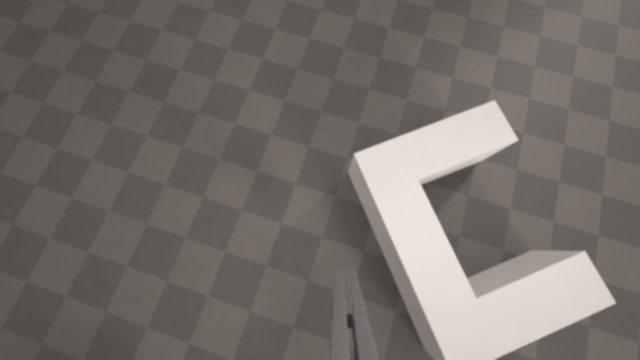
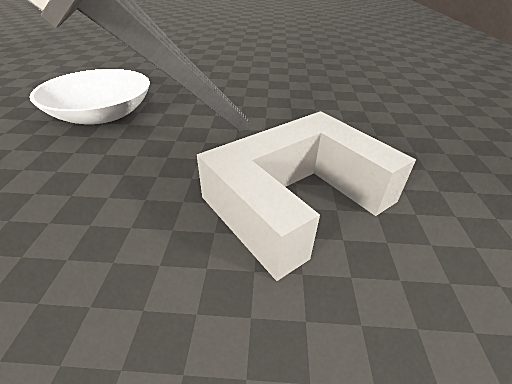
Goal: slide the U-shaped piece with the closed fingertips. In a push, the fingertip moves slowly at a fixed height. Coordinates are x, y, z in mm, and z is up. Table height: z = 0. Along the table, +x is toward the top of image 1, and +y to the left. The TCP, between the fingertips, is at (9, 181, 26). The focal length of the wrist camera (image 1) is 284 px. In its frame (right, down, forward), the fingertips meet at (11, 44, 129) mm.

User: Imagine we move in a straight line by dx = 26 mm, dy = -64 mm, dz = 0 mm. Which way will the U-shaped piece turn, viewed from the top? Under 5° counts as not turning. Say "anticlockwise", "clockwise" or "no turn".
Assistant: no turn
